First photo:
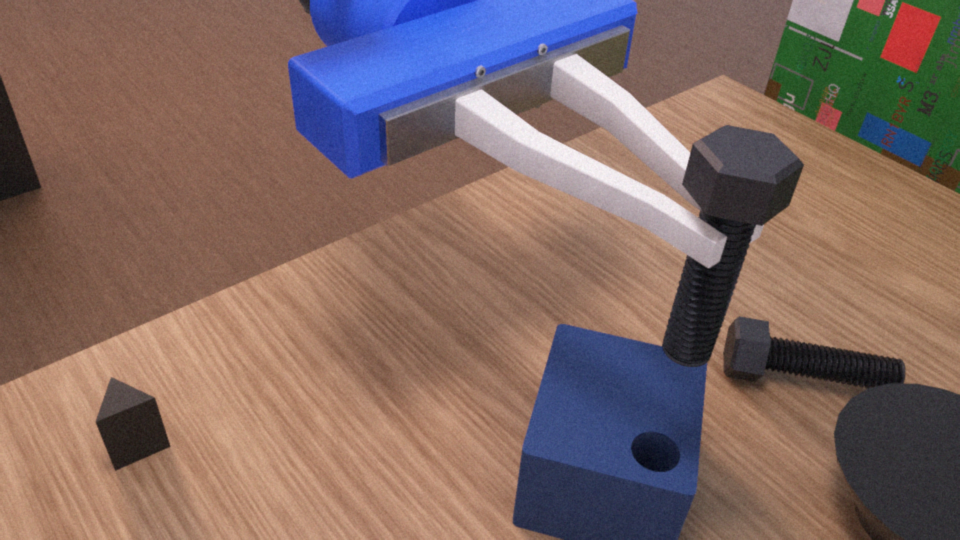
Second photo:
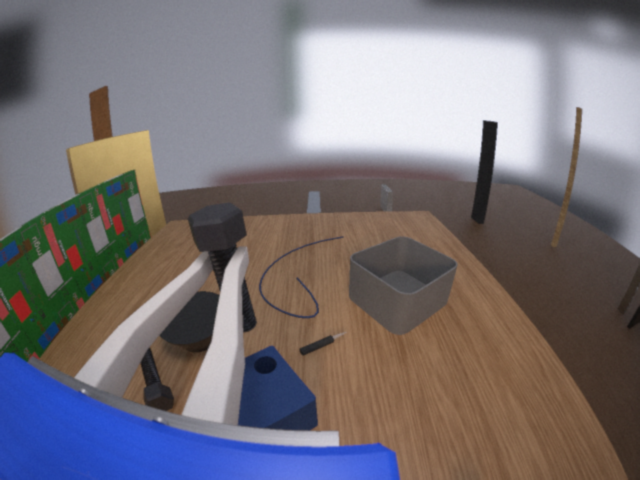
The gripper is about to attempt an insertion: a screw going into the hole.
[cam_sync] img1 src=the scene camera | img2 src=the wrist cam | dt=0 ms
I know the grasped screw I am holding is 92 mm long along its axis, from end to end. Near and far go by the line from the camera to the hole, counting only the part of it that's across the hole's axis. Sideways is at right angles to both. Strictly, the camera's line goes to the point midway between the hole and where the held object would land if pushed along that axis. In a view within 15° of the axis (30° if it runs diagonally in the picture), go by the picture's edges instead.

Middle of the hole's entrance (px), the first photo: [655, 451]
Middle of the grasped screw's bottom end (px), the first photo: [686, 350]
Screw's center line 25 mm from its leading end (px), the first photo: [701, 303]
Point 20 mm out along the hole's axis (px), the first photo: [664, 422]
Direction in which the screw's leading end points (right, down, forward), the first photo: [-0.07, 0.78, 0.63]
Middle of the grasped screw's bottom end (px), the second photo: [245, 324]
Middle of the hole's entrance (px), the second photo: [265, 364]
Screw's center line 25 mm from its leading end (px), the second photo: [237, 299]
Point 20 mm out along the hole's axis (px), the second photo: [261, 351]
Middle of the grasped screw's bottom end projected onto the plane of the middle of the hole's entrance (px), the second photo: [258, 367]
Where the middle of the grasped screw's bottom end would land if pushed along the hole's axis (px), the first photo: [658, 439]

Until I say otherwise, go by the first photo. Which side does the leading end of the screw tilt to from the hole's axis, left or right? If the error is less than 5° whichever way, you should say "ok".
ok

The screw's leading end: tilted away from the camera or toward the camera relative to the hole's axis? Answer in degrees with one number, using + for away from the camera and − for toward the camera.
-2

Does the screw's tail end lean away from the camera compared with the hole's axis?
Yes

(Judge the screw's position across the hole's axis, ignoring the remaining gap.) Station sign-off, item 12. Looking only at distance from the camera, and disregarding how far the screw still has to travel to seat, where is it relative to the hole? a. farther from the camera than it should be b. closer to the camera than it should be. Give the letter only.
a

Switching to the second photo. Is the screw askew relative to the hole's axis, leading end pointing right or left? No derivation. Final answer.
Right

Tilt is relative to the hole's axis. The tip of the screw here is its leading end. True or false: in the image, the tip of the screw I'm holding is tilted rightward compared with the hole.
True
